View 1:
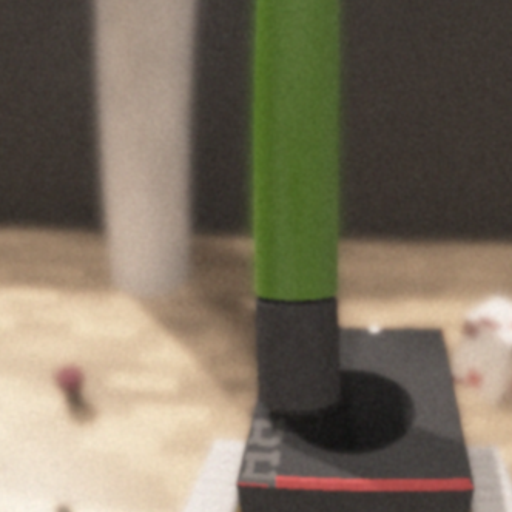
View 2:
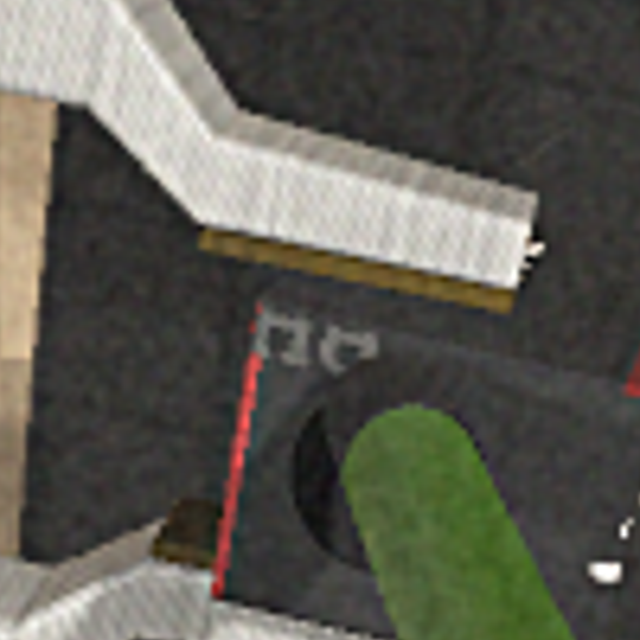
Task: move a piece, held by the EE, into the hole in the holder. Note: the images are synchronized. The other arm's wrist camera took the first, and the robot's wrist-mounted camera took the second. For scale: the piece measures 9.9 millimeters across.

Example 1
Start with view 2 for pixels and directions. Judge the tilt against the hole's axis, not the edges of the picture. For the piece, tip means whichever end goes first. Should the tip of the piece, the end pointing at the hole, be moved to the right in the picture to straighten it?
Yes

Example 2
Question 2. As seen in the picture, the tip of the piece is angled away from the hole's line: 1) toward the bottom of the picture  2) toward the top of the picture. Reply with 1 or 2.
2

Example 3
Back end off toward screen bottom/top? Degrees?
Toward screen bottom, 4°

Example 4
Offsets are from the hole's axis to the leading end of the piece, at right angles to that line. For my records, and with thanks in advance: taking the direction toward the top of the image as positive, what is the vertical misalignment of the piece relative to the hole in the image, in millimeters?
+6 mm

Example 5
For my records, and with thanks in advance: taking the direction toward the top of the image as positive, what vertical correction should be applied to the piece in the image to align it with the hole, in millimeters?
-6 mm

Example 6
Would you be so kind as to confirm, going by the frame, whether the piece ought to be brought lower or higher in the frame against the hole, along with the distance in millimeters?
Lower, 6 mm
